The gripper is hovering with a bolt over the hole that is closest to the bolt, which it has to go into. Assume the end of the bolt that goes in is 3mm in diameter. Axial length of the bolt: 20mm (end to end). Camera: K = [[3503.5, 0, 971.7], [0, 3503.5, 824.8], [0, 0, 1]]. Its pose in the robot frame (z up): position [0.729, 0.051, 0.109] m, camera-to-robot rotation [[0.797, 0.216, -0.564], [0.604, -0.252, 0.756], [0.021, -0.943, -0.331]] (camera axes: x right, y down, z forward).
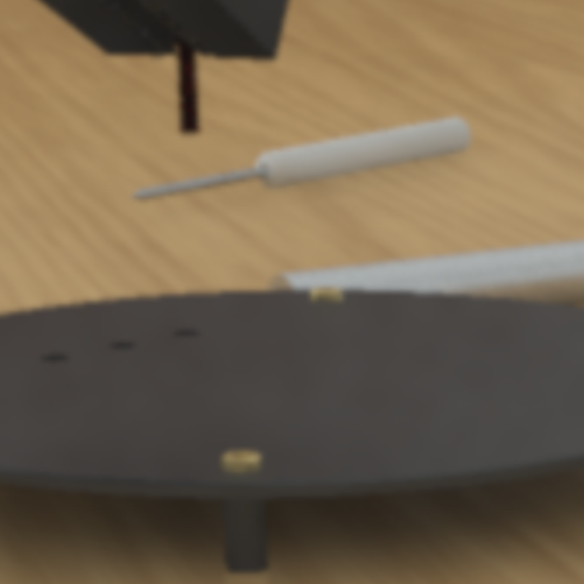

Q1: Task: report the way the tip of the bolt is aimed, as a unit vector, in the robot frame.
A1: [-0.01, 0.00, -1.00]

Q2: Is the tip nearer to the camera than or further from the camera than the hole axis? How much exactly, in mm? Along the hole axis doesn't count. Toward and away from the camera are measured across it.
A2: Unclear from this view: somewhere between 4.0 mm nearer and 6.0 mm further. A closer look or another angle would help.

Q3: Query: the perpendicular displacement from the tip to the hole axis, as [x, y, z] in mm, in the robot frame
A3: [0.4, -2.7, 0.0]

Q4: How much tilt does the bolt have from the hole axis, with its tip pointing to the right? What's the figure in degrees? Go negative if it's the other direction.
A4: -1

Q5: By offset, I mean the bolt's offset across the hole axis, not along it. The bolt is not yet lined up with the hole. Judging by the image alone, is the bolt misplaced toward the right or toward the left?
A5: Toward the right

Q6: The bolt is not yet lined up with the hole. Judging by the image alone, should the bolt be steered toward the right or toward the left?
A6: Toward the left

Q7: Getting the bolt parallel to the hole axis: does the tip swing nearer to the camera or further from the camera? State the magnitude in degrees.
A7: Hard to tell from this view: somewhere between 12 degrees nearer and 26 degrees further. I'd look again from closer, or from another side.

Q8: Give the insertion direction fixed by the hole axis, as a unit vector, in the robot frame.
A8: [0.00, 0.00, -1.00]

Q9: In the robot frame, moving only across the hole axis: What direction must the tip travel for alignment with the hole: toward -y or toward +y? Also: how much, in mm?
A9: 2.7 mm -y
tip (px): (189, 132)
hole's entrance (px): (186, 333)
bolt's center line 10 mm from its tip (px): (186, 57)
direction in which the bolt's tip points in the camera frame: [-0.03, 0.94, 0.33]
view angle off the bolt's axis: 81 degrees
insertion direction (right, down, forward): [-0.02, 0.94, 0.33]
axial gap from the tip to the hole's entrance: 26.7 mm
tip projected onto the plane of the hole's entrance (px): (200, 330)
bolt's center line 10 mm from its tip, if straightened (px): (185, 57)
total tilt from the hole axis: 1 degree
